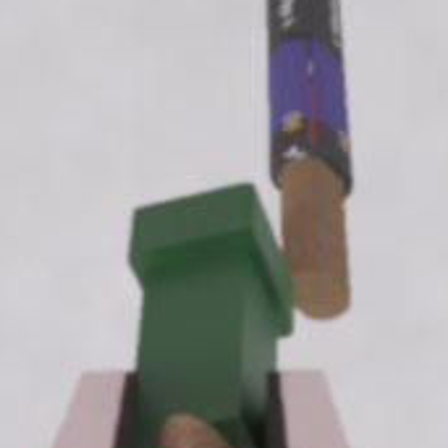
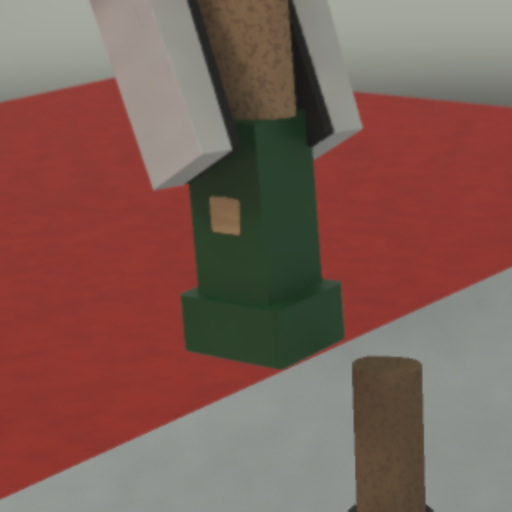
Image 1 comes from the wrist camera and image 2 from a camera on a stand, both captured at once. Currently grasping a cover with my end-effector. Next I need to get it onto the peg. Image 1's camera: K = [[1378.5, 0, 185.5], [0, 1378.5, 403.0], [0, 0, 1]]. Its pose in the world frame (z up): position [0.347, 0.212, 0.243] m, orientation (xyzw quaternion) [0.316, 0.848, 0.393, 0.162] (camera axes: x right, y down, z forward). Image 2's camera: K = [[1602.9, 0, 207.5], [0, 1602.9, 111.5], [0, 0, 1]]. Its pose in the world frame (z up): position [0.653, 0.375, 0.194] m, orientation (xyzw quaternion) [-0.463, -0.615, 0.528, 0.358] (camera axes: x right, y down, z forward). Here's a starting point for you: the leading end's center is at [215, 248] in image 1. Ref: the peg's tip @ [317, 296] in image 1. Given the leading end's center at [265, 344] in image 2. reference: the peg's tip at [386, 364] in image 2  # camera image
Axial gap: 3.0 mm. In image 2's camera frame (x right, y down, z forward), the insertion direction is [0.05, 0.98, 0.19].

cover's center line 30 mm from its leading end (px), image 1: [205, 423]
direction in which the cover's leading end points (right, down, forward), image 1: [0.05, -0.75, 0.66]
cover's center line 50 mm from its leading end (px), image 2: [238, 20]
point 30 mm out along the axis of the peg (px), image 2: [380, 171]
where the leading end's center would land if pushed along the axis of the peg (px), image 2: [265, 363]
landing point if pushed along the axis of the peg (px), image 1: [215, 232]
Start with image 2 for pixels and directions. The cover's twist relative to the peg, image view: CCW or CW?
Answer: CW
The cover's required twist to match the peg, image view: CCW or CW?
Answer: CCW
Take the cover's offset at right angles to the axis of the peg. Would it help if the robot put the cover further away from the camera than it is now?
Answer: No
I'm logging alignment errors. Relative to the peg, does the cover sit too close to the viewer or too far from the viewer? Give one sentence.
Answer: It sits too far from the viewer.
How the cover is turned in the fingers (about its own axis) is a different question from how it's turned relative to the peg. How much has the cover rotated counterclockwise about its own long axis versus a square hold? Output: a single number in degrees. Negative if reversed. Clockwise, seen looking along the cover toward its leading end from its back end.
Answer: 18
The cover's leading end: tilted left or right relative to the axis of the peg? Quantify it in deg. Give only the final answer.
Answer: right, 2°
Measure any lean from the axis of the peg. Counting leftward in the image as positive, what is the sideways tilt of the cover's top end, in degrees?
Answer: 2°
